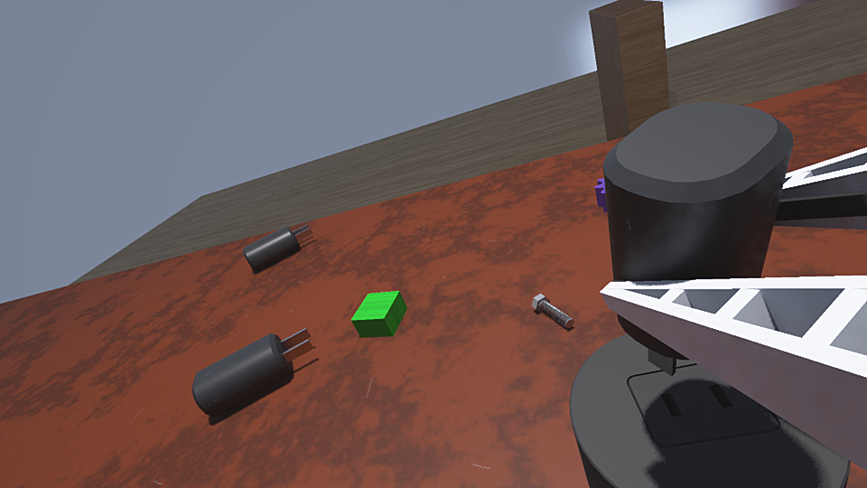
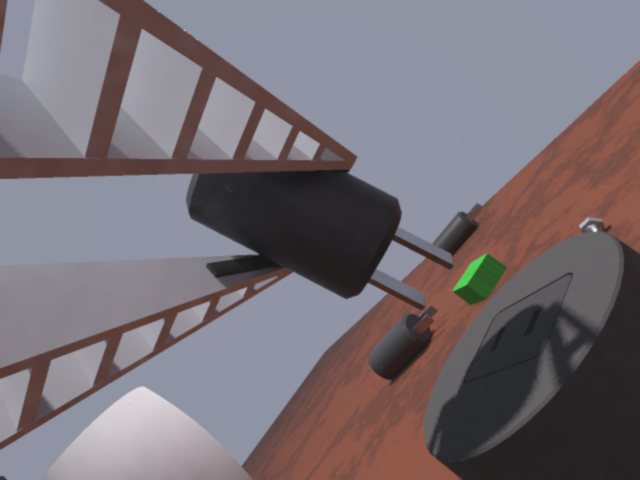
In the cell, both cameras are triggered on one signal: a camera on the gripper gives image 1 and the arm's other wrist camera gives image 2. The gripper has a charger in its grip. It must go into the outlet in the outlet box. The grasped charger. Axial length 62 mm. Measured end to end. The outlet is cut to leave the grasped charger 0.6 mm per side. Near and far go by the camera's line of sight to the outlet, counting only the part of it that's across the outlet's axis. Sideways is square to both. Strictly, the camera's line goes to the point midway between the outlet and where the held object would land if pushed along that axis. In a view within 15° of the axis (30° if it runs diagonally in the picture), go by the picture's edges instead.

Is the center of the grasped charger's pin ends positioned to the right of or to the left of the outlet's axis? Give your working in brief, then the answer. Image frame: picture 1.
Tip at (677, 351), outlet at (695, 400)
Gap along the axis ≈ 19.6 mm
Pushed straight in, it lands at (681, 401)
Its miss has a component of 14.5 px to the left
Scale that way ≈ 4.28 px/mm
Offset = 14.5 / 4.28 = 3.4 mm
So: left
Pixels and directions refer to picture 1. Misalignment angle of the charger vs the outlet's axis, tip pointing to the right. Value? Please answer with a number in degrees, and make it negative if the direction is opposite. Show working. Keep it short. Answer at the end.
Tip at (677, 351)
50 mm back along its center line: (687, 198)
If it were straight, that would be at (663, 174)
The difference has a component of 22.6 px to the right
At about 6.12 px/mm, that's 22.6 / 6.12 = 3.7 mm
Its tail end leans asin(3.7 / 50) = 4° that way, so its tip points to the left
So: -4
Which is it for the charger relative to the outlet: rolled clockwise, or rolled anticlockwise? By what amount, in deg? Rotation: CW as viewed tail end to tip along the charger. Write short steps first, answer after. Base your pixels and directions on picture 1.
Across its tip, its midline runs from (665, 343) to (689, 358)
Matched to the outlet, that would run from (671, 340) to (683, 361)
So it's rolled about 34° anticlockwise
So: anticlockwise, 34°
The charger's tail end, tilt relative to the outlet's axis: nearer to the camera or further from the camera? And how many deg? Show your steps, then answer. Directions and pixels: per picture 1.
If it were straight, the charger would be seen about 44° from end-on
It's seen about 33° from end-on
Its tail end leans 44 - 33 = 11° nearer to the camera, so its tip points further from the camera
So: nearer, 11°
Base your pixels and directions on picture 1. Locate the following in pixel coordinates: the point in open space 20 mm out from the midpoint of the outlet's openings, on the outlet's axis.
(692, 348)
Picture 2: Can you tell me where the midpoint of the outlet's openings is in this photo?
(514, 330)
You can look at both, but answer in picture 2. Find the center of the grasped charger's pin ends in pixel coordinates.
(437, 283)
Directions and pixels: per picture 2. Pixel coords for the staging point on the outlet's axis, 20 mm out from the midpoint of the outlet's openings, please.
(442, 277)
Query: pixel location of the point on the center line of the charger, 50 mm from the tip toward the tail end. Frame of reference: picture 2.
(255, 189)
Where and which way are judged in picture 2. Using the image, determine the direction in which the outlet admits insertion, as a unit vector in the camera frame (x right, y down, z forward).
[0.79, 0.60, -0.13]
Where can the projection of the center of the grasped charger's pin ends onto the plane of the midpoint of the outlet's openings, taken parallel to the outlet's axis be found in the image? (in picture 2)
(506, 333)
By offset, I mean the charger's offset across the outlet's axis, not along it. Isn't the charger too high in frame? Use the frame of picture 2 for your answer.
No
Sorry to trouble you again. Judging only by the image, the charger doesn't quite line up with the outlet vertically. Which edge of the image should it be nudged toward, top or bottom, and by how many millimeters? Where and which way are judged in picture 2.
Top, 1.8 mm
